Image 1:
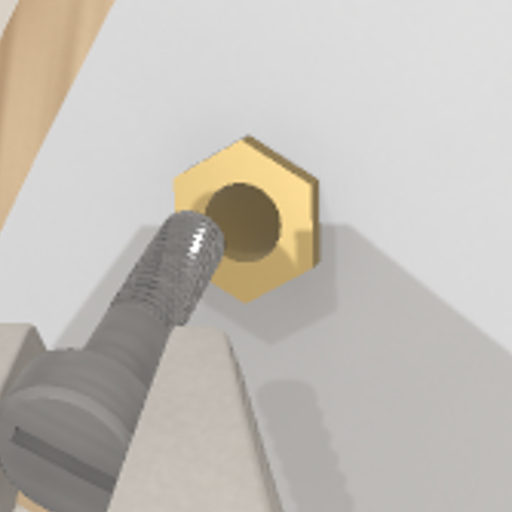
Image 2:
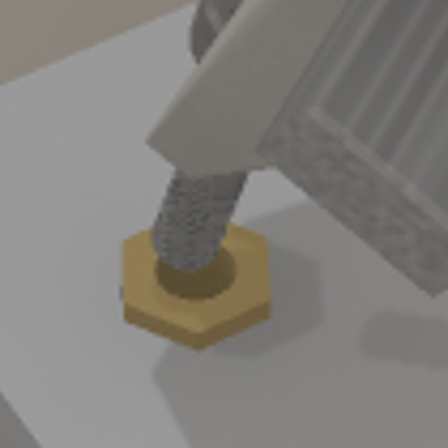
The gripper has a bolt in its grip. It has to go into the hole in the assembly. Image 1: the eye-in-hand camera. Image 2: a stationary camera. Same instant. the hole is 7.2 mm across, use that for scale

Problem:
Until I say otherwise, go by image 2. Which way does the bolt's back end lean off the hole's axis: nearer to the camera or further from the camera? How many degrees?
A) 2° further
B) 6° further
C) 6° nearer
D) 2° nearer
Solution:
C
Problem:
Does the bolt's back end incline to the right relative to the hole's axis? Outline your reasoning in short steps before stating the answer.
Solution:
Tip at (183, 244)
10 mm back along its center line: (211, 173)
If it were straight, that would be at (182, 162)
The difference has a component of 28.2 px to the right
At about 12.1 px/mm, that's 28.2 / 12.1 = 2.3 mm
Its back end leans asin(2.3 / 10) = 13° that way, so its tip points to the left
Answer: Yes
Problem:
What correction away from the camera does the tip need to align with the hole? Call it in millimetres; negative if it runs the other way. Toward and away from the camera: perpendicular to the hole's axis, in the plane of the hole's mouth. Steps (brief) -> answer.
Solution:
Image 2: tip at (183, 244), hole at (195, 269)
Image 1: tip at (193, 239), hole at (242, 223)
Let g be the gap along the axis, d the offset away from image 2's camera, and s the offset to the right in image 2
s ≈ -1.0 mm
In image 2 it looks 2.2 mm out along the axis: 0.67 g + 0.74 d = 2.2
In image 1 it looks 4.3 mm out along the axis: 0.38 g - 0.91 d + 0.13 s = 4.3
Solving: g = 5.9 mm, d = -2.4 mm
Answer: 2.4
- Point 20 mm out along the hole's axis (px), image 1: (162, 282)
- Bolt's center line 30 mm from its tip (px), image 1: (71, 445)
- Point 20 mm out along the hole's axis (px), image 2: (194, 106)
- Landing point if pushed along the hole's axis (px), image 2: (184, 289)
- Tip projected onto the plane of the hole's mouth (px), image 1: (215, 224)
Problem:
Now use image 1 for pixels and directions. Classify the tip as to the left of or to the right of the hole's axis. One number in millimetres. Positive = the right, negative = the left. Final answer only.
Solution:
-2.6
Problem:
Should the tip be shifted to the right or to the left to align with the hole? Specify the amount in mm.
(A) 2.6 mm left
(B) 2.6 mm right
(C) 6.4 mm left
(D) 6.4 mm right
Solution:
B
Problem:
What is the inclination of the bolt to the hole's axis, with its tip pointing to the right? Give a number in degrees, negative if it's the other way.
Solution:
-1
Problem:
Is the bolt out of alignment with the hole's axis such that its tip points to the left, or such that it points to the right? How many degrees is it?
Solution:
Left, 1°
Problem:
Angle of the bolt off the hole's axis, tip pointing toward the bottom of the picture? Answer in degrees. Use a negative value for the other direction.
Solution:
-15
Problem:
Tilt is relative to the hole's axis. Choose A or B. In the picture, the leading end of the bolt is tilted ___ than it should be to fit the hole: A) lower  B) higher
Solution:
B
